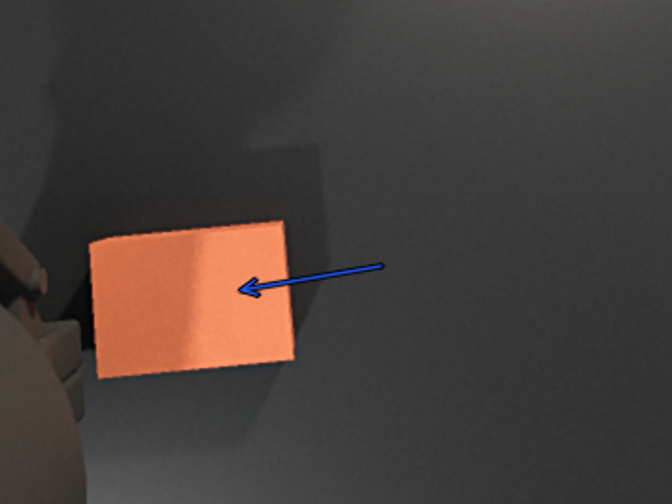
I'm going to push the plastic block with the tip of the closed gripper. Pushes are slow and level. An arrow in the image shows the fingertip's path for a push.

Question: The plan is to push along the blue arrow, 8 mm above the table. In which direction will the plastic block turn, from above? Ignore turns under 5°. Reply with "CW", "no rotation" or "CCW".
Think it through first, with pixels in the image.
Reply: The push goes from (381, 265) to (241, 289).
In the image, it goes mostly left.
The center of mass is at (196, 295).
The push's line passes through the center of mass.
Pushing left, through the center of mass, slides it with almost no turn.
Answer: no rotation
